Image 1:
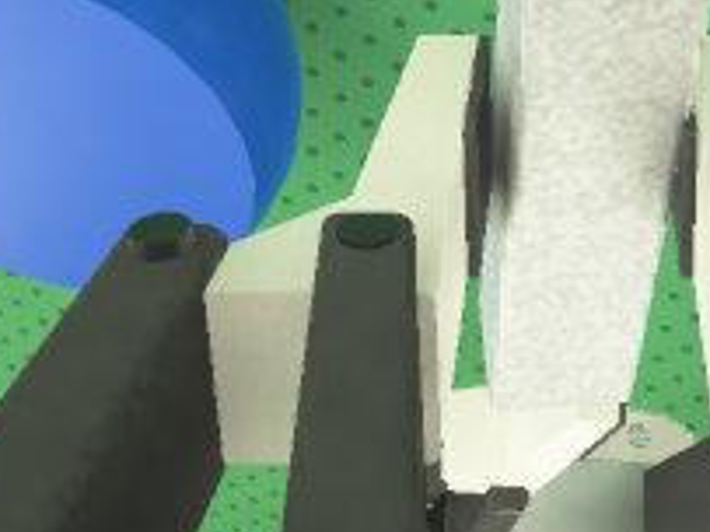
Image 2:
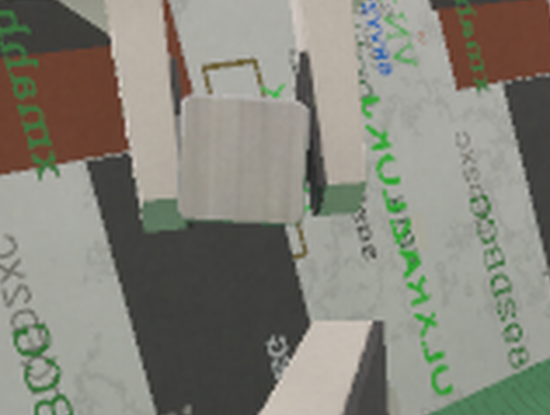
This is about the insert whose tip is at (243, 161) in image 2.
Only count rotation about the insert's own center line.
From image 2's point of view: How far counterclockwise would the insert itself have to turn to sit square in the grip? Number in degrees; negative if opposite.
8
